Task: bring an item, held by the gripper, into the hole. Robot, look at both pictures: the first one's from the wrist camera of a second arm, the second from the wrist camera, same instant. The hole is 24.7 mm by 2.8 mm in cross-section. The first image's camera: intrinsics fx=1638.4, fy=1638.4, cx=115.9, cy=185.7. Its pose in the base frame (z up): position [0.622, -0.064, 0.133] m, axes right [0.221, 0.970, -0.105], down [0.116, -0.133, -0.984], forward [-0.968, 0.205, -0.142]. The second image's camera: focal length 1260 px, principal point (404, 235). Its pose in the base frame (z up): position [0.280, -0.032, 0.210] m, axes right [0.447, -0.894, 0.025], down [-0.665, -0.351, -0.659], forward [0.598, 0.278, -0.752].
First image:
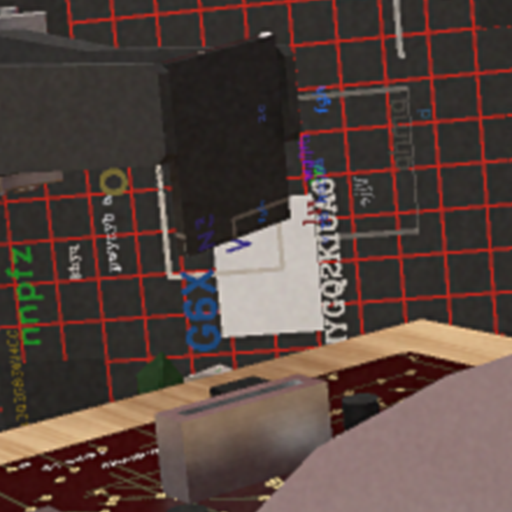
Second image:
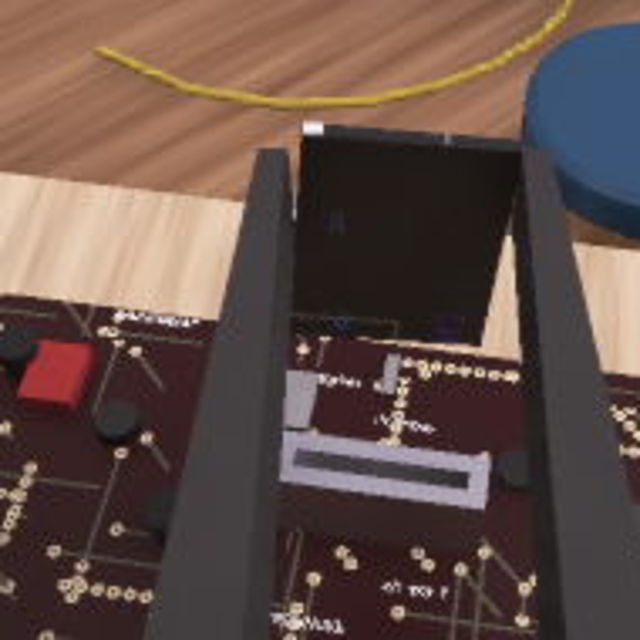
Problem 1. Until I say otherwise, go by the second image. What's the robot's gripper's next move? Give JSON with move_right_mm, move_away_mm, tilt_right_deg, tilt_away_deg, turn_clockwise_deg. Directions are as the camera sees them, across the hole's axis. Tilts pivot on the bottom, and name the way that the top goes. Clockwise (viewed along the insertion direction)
{"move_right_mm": -0.1, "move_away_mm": -2.5, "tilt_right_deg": -5, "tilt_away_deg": -5, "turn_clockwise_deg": 8}
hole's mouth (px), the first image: (241, 397)
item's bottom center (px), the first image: (236, 237)
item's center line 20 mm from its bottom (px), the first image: (224, 120)
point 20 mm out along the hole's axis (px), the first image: (230, 281)
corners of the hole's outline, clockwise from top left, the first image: (176, 412), (295, 379), (305, 382), (185, 415)
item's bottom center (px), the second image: (384, 335)
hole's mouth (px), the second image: (381, 468)
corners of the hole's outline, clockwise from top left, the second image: (296, 448), (470, 472), (467, 489), (292, 465)
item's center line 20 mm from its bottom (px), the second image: (401, 217)
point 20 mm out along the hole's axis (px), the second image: (382, 387)
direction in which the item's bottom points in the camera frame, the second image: [-0.11, 0.72, 0.68]
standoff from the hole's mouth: 28 mm
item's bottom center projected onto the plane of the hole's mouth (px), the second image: (382, 453)
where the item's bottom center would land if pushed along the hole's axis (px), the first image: (251, 399)
